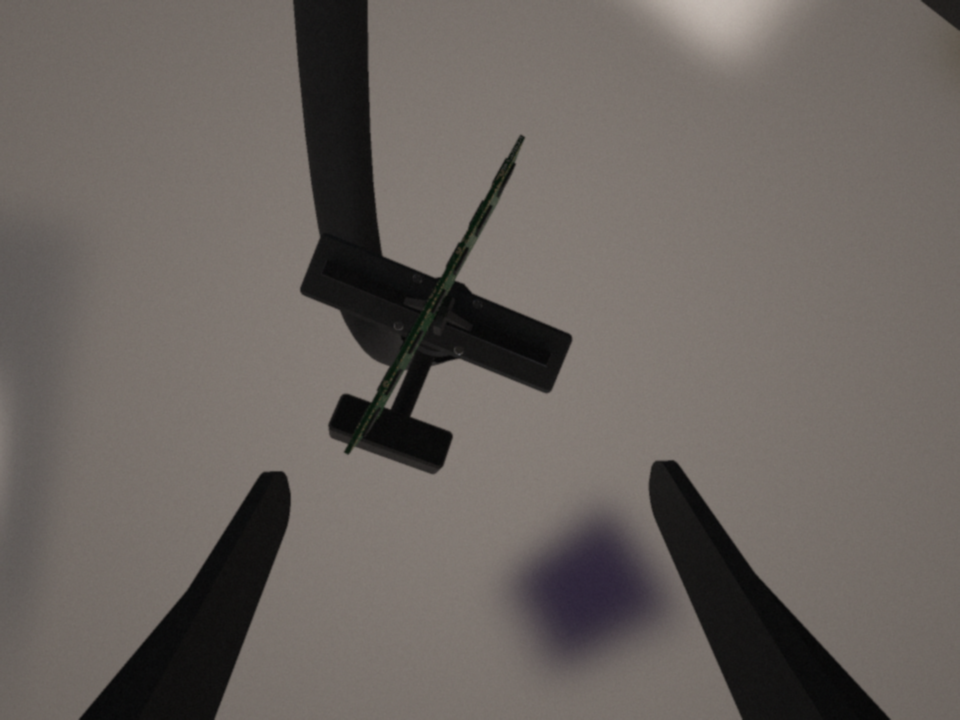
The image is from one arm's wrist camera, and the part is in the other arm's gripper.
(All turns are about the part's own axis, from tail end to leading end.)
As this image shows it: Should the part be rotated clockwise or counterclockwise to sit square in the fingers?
counterclockwise
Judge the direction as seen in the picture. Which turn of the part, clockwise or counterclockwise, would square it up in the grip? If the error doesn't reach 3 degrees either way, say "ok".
counterclockwise
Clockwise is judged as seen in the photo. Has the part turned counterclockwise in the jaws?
no
